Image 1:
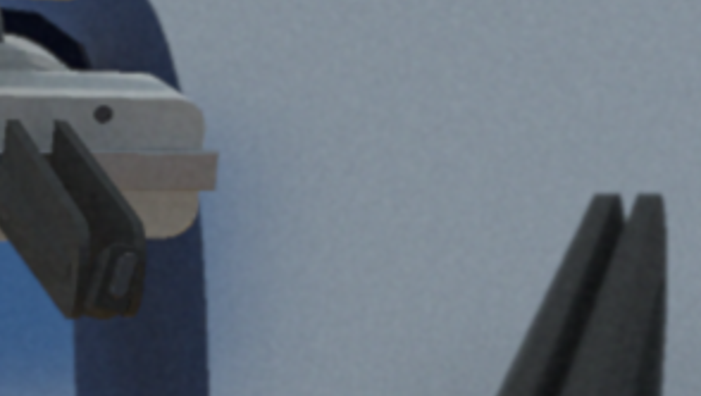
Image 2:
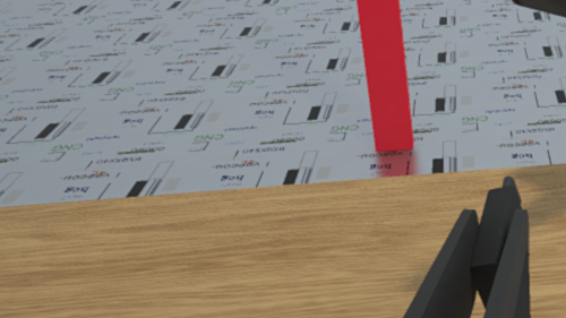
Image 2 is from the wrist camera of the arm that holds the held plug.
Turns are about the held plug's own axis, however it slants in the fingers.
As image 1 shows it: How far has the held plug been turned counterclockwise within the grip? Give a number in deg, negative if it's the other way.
-15

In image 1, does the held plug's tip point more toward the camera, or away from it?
toward

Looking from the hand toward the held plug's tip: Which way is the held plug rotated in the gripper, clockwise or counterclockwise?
counterclockwise
